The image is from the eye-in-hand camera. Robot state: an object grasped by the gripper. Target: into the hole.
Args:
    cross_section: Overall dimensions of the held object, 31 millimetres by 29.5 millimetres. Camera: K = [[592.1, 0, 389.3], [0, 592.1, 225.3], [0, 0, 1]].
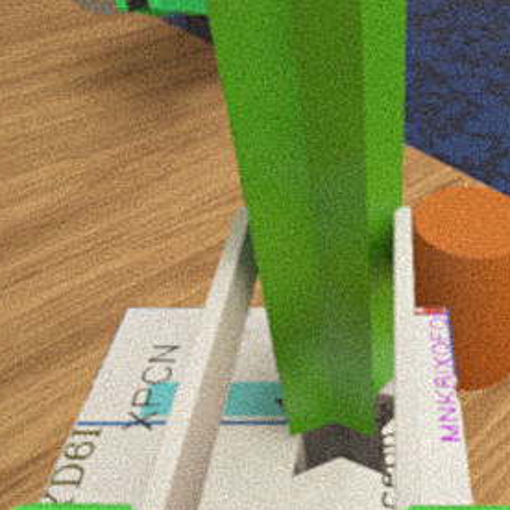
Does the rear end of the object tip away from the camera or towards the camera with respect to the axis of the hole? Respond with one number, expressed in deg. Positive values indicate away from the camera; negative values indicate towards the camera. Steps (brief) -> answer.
Tip at (337, 391)
50 mm back along its center line: (322, 233)
If it were straight, that would be at (327, 232)
The difference has a component of 1.1 px towards the camera
At about 3.24 px/mm, that's 1.1 / 3.24 = 0.3 mm
Its rear end leans asin(0.3 / 50) = 0° that way
So: 0
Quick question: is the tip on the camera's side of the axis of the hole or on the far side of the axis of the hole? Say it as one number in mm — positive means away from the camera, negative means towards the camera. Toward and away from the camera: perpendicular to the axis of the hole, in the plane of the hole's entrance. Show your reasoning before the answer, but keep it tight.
Tip at (337, 391), hole at (342, 419)
Gap along the axis ≈ 2.6 mm
Pushed straight in, it lands at (337, 397)
Its miss has a component of 22.1 px away from the camera
Scale that way ≈ 3.51 px/mm
Offset = 22.1 / 3.51 = 6.3 mm
So: +6.3
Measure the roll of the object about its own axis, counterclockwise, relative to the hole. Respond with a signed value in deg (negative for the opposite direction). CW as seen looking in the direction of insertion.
-1
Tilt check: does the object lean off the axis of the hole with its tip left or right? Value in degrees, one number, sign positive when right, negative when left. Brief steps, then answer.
Tip at (337, 391)
50 mm back along its center line: (322, 233)
If it were straight, that would be at (327, 232)
The difference has a component of 4.9 px left
At about 5.22 px/mm, that's 4.9 / 5.22 = 0.9 mm
Its rear end leans asin(0.9 / 50) = 1° that way, so its tip points right
So: +1
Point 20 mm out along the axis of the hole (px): (339, 365)
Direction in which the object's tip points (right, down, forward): [0.00, 0.78, 0.62]
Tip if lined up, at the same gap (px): (342, 412)
